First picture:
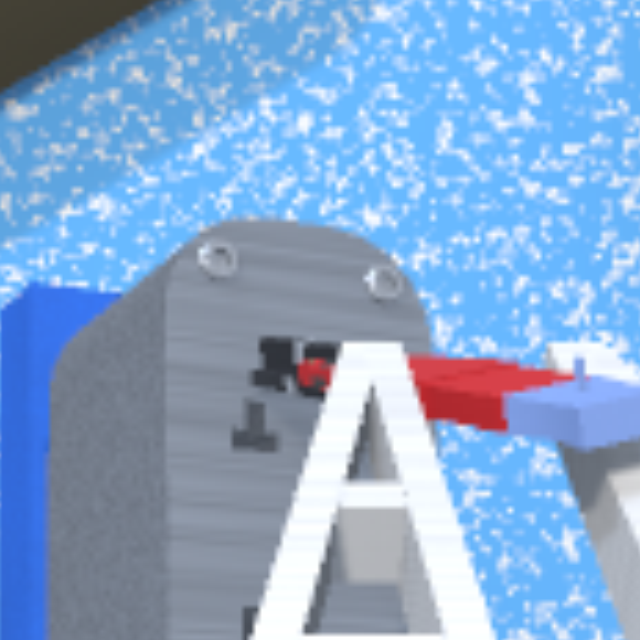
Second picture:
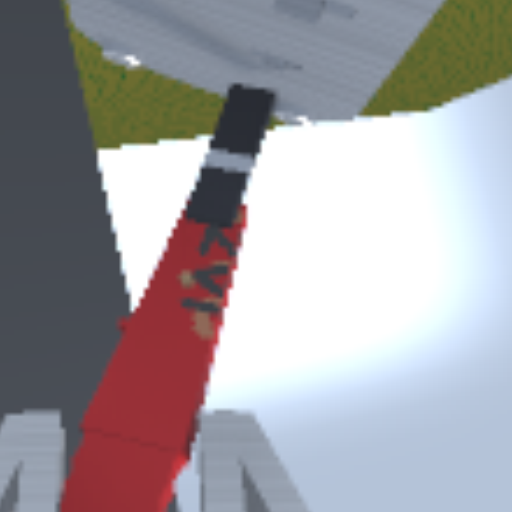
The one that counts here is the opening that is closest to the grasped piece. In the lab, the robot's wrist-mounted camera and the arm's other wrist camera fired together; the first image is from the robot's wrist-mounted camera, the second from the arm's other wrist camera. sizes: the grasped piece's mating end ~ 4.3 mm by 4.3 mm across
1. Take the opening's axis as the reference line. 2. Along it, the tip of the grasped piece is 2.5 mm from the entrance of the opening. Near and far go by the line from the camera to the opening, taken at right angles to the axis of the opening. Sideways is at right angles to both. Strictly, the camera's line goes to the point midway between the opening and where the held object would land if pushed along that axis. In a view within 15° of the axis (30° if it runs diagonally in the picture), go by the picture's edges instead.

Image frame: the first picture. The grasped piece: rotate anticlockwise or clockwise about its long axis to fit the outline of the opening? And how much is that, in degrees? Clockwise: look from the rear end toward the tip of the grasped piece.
Can't tell exactly from this view: somewhere between 42.0° clockwise and 13.0° clockwise. A closer look or another angle would help.
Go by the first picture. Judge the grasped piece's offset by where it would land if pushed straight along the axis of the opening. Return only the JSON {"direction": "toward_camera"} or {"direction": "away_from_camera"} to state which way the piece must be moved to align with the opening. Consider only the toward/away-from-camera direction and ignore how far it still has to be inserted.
{"direction": "toward_camera"}
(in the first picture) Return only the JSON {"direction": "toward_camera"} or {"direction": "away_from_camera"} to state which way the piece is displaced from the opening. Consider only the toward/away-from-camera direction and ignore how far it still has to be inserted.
{"direction": "away_from_camera"}
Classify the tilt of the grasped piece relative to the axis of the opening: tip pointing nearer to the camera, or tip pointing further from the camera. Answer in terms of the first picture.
further
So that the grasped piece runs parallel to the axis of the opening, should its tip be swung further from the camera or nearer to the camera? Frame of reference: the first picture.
nearer
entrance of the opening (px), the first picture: (255, 425)
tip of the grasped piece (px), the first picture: (268, 359)
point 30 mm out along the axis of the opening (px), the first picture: (419, 330)
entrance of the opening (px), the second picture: (274, 63)
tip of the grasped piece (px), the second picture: (256, 100)
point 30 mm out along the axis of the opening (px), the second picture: (162, 380)
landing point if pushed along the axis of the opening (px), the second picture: (265, 75)
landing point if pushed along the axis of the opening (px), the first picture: (256, 366)
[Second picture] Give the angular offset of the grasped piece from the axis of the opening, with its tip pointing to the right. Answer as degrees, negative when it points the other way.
-0.1
